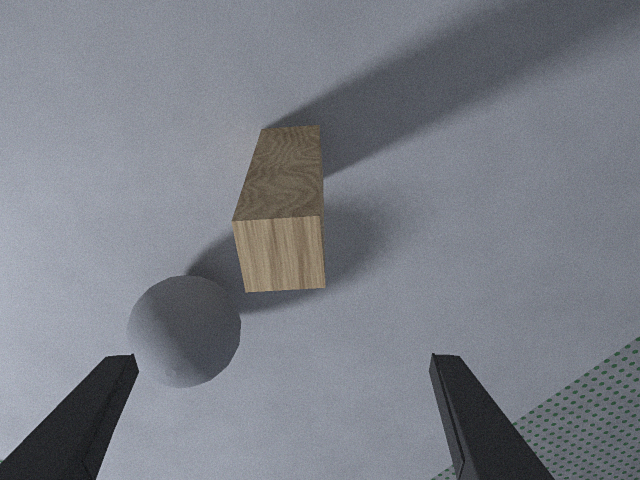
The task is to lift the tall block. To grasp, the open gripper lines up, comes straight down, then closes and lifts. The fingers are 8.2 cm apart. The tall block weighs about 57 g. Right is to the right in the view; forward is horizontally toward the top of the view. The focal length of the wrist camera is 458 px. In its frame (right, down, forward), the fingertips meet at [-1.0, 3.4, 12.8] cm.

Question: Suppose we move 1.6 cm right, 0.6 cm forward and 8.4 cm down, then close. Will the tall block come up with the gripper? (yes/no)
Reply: yes
